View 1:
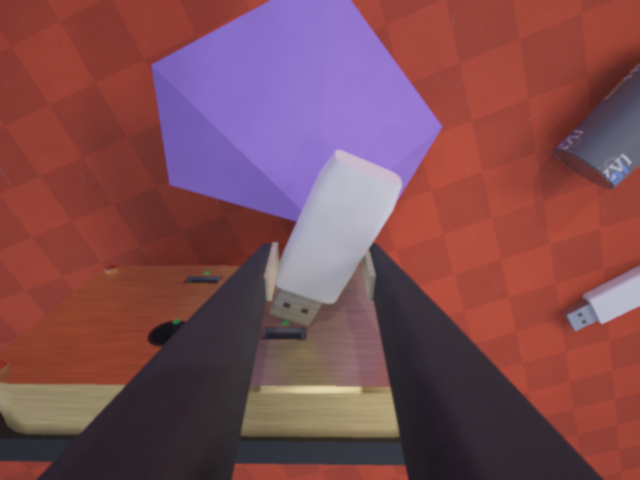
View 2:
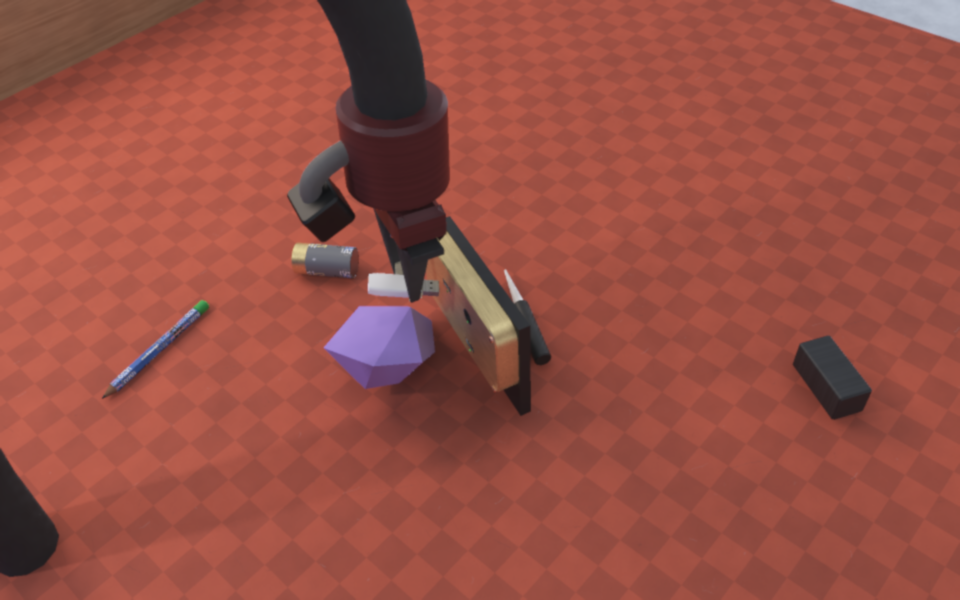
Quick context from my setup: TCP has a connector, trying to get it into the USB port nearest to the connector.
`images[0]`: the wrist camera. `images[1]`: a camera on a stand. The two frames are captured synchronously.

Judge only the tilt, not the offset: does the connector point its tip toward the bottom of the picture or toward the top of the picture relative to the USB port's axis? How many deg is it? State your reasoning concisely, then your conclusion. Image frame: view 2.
Tip at (438, 288)
30 mm back along its center line: (396, 285)
If it were straight, that would be at (399, 303)
The difference has a component of 18.2 px toward the top of the picture
At about 1.43 px/mm, that's 18.2 / 1.43 = 12.7 mm
Its tail end leans asin(12.7 / 30) = 25° that way, so its tip points toward the bottom of the picture
Answer: 25 deg down
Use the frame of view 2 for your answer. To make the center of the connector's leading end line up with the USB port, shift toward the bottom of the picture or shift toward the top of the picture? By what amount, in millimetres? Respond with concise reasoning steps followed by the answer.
Tip at (438, 288), USB port at (446, 286)
Gap along the axis ≈ 5.6 mm
Pushed straight in, it lands at (446, 285)
Its miss has a component of 0.6 px toward the top of the picture
Scale that way ≈ 1.41 px/mm
Offset = 0.6 / 1.41 = 0.4 mm
Answer: 0.4 mm down
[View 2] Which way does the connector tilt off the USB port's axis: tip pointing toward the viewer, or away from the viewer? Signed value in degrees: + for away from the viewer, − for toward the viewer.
-7
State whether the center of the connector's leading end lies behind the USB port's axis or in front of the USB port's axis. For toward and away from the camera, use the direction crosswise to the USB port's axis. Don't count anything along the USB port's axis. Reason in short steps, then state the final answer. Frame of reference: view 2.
View 2: tip at (438, 288), USB port at (446, 286)
View 1: tip at (289, 314), USB port at (283, 333)
Let g be the gap along the axis, d the offset away from view 2's camera, and s the offset downward in view 2
s ≈ -0.4 mm
In view 2 it looks 6.0 mm out along the axis: 0.97 g + 0.25 d = 6.0
In view 1 it looks 1.9 mm across the axis (right is positive): 0.76 d - 0.65 s = 1.9
Solving: g = 5.6 mm, d = 2.2 mm
Answer: behind
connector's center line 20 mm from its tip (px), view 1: (316, 266)
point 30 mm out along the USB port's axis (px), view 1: (279, 238)
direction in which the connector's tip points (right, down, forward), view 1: [-0.38, 0.74, 0.55]
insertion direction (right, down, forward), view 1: [0.00, 0.92, 0.40]
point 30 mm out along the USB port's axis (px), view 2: (408, 301)
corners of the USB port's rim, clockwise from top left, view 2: (442, 278), (450, 289), (450, 293), (443, 282)
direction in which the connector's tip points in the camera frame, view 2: [0.99, 0.07, 0.16]
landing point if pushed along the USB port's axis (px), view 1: (290, 330)
